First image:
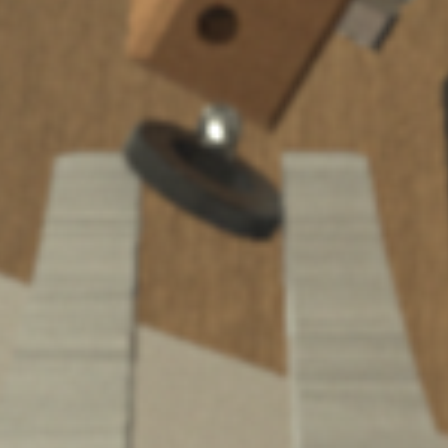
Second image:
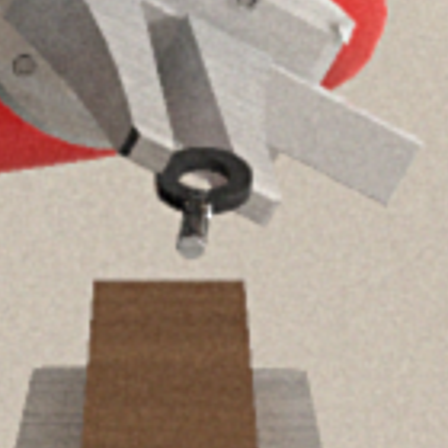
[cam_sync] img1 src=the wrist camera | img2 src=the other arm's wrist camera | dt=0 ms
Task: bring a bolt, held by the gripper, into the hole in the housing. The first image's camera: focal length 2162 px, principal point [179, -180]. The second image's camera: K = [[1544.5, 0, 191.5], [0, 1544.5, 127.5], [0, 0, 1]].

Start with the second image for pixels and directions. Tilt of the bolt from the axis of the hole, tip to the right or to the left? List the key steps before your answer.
Tip at [190, 248]
20 mm back along its center line: [206, 167]
If it were straight, that would be at [188, 175]
The difference has a component of 18.1 px to the right
At about 6.78 px/mm, that's 18.1 / 6.78 = 2.7 mm
Its rear end leans asin(2.7 / 20) = 8° that way, so its tip points to the left
Answer: Left
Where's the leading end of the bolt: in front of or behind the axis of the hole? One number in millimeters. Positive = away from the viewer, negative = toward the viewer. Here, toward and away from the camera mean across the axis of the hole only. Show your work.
The second image: tip at [190, 248], hole at [188, 382]
The first image: tip at [220, 124], hole at [218, 26]
Let g be the gap along the axis, d the offset away from the second image's camera, and s the offset to the right in the second image
s ≈ 0.6 mm
In the second image it looks 18.0 mm out along the axis: 0.61 g - 0.79 d = 18.0
In the first image it looks 8.8 mm out along the axis: 0.34 g + 0.8 d - 0.5 s = 8.8
Solving: g = 28.5 mm, d = -0.8 mm
Answer: -0.8
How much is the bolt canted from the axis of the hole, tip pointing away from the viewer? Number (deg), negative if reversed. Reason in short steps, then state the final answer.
Tip at [190, 248]
20 mm back along its center line: [206, 167]
If it were straight, that would be at [188, 175]
The difference has a component of 8.9 px toward the viewer
At about 5.89 px/mm, that's 8.9 / 5.89 = 1.5 mm
Its rear end leans asin(1.5 / 20) = 4° that way, so its tip points away from the viewer
Answer: 4
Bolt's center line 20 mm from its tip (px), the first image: [203, 189]
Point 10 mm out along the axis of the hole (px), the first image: [219, 61]
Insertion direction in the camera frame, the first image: [0.01, -0.25, 0.97]
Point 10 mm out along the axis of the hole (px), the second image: [187, 333]
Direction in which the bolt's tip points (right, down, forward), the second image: [-0.12, 0.53, -0.84]
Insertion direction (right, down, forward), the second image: [0.01, 0.47, -0.88]
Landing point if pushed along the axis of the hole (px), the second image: [193, 376]
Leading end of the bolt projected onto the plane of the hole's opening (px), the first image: [217, 16]
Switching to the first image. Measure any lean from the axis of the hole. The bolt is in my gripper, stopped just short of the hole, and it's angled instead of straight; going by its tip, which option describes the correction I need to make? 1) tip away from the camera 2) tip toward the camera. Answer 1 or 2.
2
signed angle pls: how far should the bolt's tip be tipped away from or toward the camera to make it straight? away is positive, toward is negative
-8°
